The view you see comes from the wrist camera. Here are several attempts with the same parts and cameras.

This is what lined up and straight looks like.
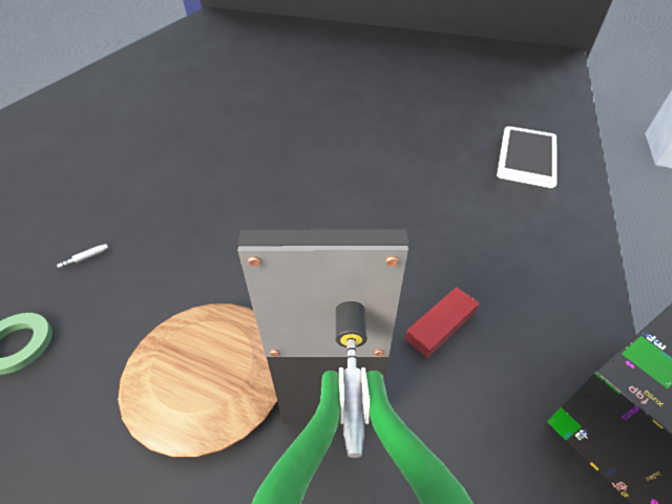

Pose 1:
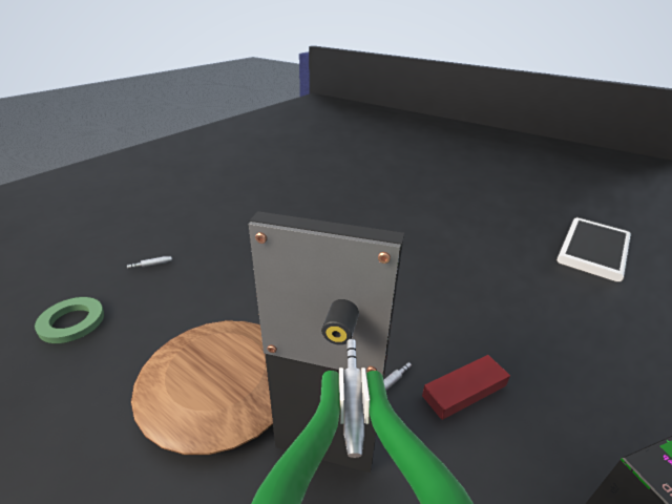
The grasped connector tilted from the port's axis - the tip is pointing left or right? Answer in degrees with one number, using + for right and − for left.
-16

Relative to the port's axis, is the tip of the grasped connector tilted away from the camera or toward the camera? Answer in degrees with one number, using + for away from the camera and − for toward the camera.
-9

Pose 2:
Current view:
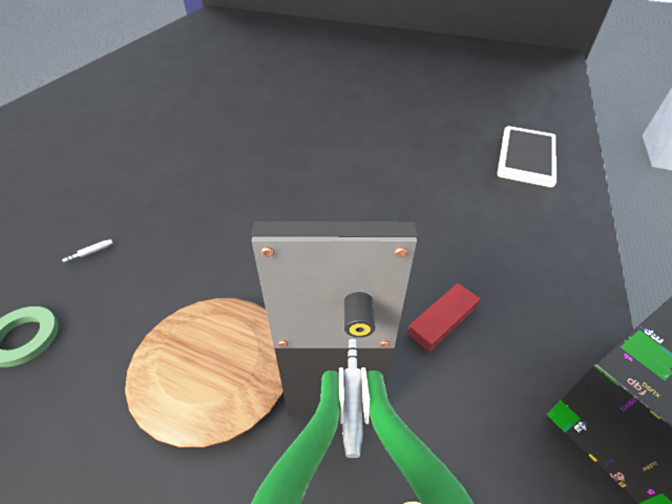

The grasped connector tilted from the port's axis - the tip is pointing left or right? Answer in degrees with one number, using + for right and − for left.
2

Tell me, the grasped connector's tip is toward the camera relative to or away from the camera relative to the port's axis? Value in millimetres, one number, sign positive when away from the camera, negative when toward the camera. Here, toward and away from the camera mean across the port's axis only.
-1.6

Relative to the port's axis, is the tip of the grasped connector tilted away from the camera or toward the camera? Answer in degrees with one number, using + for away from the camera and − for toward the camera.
-1

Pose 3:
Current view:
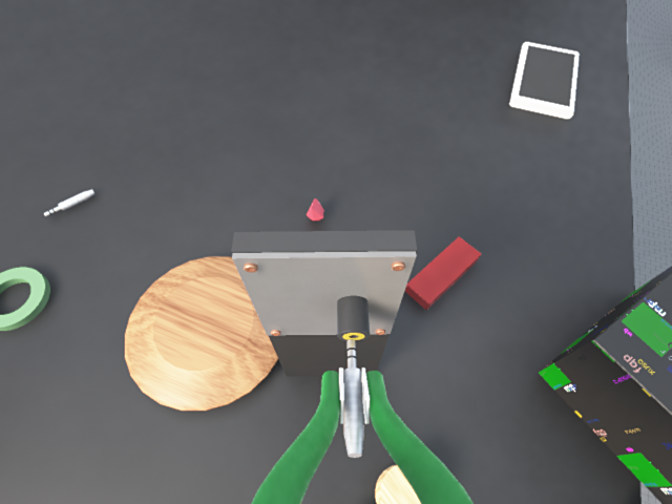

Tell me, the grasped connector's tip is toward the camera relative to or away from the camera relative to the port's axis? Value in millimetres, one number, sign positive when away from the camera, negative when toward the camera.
3.6

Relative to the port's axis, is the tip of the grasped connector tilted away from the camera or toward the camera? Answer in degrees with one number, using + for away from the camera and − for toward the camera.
13

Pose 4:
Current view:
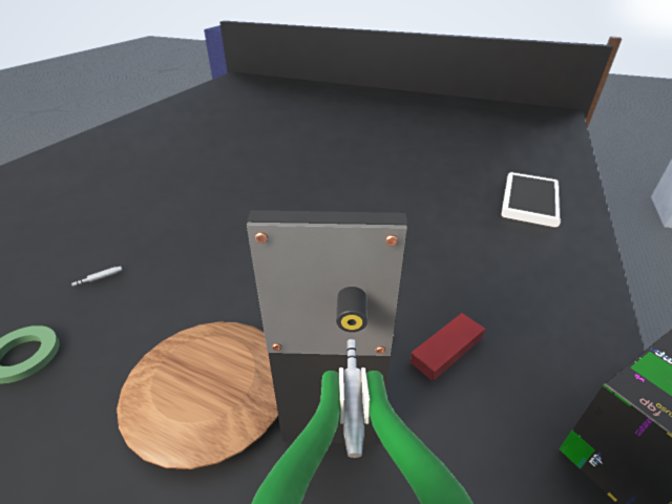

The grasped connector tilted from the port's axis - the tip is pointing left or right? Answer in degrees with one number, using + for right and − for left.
-2

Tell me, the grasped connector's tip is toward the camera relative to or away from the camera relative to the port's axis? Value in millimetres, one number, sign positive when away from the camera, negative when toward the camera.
3.6

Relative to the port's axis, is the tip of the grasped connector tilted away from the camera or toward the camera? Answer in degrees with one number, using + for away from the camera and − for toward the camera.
-9

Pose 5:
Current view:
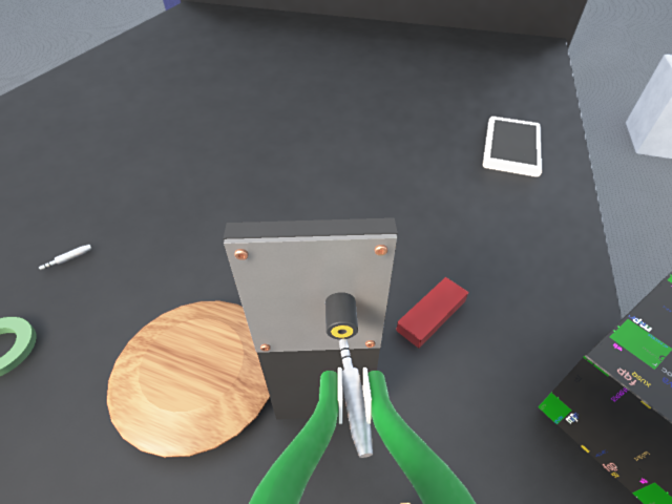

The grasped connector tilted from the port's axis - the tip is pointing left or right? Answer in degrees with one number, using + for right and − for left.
-7

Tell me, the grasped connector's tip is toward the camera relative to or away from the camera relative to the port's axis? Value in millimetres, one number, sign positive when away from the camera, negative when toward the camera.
3.1

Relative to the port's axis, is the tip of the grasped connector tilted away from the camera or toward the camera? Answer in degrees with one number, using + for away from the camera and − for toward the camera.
-2

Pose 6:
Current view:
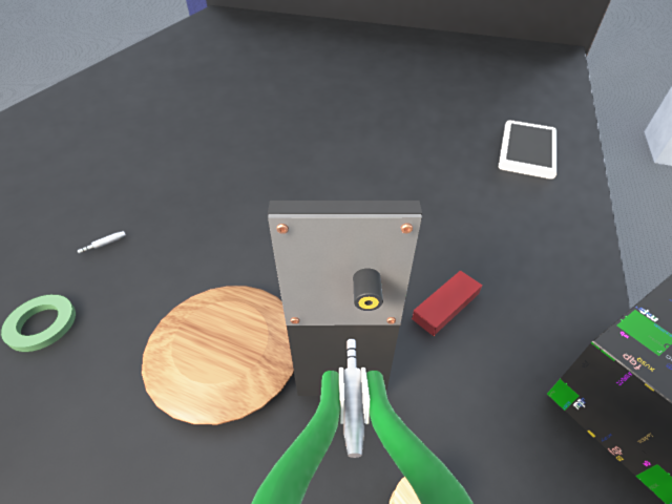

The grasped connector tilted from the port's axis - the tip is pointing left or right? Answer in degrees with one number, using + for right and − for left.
0

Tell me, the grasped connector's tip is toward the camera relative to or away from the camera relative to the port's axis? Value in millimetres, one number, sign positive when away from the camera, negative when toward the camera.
-3.0

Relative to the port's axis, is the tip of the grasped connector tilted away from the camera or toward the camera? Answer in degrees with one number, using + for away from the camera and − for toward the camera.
0
